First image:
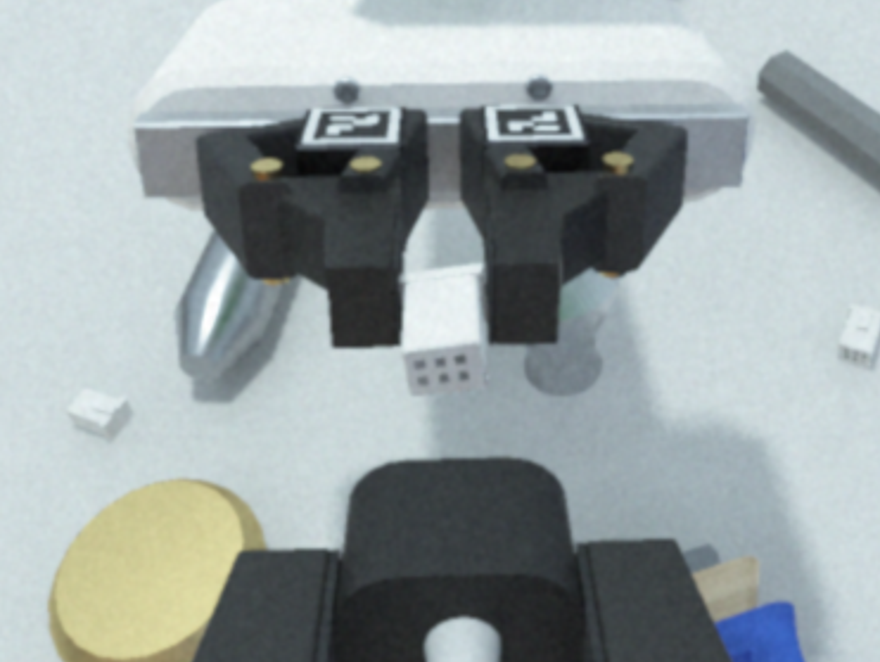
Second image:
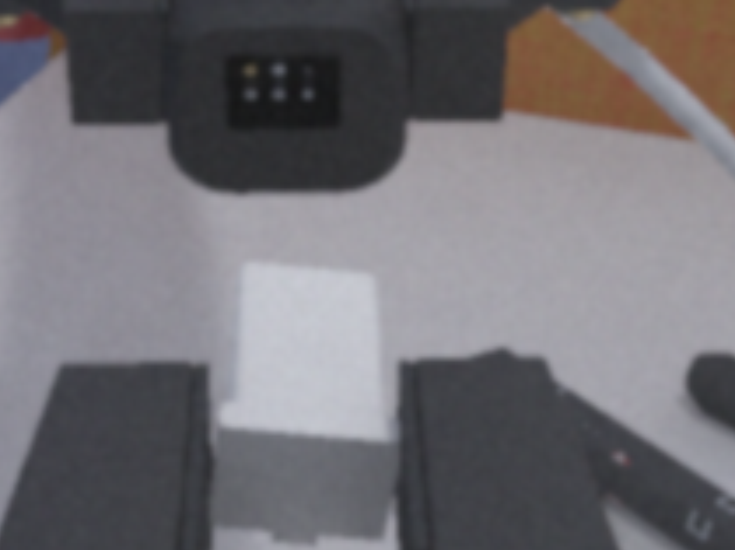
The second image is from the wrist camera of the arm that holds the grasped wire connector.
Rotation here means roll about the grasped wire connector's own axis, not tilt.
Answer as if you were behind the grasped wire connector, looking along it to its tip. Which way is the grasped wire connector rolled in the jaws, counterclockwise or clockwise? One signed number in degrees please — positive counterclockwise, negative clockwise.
-8
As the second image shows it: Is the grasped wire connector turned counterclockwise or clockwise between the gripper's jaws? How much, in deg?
8 degrees clockwise
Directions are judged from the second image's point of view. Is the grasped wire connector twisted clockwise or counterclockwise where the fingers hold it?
Clockwise
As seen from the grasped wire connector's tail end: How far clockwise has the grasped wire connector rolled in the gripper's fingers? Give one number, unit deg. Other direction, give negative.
8
